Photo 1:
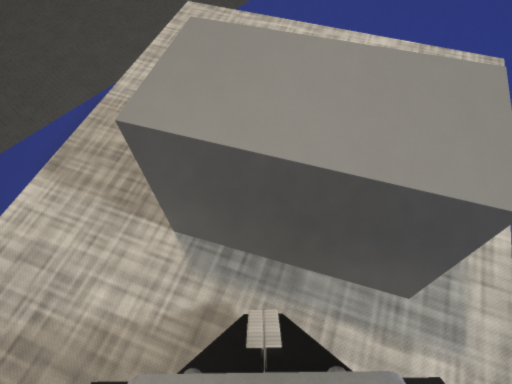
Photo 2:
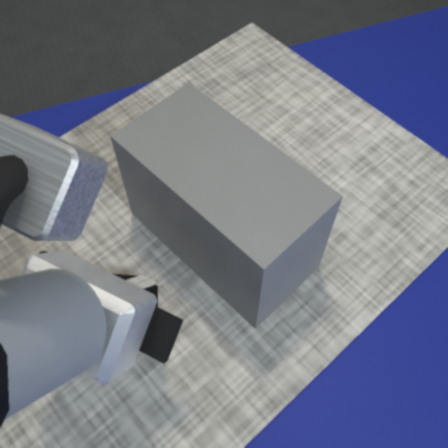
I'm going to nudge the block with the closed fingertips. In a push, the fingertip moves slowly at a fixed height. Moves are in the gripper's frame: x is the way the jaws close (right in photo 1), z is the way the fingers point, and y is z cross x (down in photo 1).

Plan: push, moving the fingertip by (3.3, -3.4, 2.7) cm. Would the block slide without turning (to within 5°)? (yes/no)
no

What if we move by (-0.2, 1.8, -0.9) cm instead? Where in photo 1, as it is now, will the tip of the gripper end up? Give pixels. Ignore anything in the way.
(259, 383)

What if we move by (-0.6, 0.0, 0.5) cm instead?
(249, 317)

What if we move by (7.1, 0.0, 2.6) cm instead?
(410, 295)

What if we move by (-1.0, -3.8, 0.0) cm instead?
(235, 232)

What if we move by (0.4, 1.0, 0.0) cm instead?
(272, 348)

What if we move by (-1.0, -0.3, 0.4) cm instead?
(238, 313)
